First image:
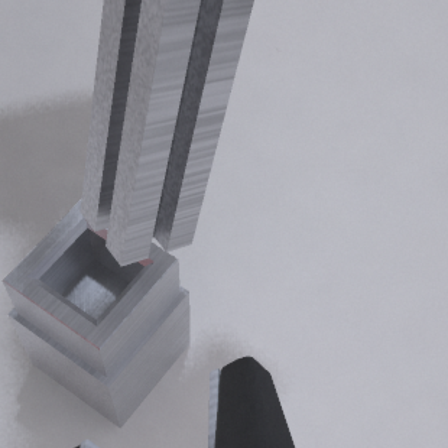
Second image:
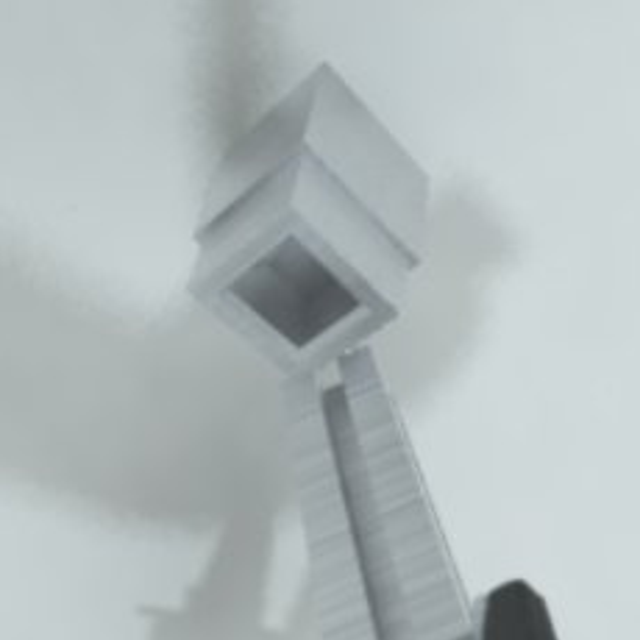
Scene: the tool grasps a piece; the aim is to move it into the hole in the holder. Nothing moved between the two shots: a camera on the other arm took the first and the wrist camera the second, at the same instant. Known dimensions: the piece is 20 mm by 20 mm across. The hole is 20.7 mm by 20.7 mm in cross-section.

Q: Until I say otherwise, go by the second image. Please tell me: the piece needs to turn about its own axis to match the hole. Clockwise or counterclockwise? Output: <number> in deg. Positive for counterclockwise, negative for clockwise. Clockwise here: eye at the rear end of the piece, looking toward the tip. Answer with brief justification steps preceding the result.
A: Across its tip, its midline runs from (300, 420) to (387, 383)
Matched to the hole, that would run from (311, 433) to (377, 370)
So it's rolled about 21° clockwise
=> +21
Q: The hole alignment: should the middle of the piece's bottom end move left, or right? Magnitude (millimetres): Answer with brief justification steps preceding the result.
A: Tip at (344, 402), hole at (295, 303)
Gap along the axis ≈ 26.0 mm
Pushed straight in, it lands at (356, 326)
Its miss has a component of 64.7 px right
Scale that way ≈ 4.53 px/mm
Offset = 64.7 / 4.53 = 14.3 mm
=> left, 14.3 mm
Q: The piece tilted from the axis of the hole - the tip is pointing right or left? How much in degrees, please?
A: left, 10°
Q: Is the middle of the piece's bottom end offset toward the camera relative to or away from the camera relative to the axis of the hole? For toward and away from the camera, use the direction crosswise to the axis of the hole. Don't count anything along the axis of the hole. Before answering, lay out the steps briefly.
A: The second image: tip at (344, 402), hole at (295, 303)
The first image: tip at (136, 228), hole at (91, 269)
Let g be the gap along the axis, d the offset away from the second image's camera, and s the offset to the right in the second image
s ≈ 14.3 mm
In the second image it looks 16.9 mm out along the axis: 0.61 g + 0.79 d - 0.04 s = 16.9
In the first image it looks 7.2 mm out along the axis: 0.49 g - 0.83 d - 0.26 s = 7.2
Solving: g = 25.9 mm, d = 2.1 mm
=> away
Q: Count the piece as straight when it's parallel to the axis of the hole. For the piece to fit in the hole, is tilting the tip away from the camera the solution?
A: No
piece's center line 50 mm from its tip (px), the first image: (169, 43)
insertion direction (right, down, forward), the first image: [-0.03, 0.40, 0.92]
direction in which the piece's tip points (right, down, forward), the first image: [-0.22, 0.63, 0.74]
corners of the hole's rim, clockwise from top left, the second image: (228, 296), (292, 245), (360, 310), (297, 355)
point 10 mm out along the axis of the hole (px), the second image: (288, 330)
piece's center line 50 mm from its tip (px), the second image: (380, 535)
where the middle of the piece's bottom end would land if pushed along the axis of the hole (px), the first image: (142, 278)
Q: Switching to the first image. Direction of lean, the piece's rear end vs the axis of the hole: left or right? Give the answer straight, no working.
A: right
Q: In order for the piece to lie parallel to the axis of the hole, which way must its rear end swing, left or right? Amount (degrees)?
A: left, 14°
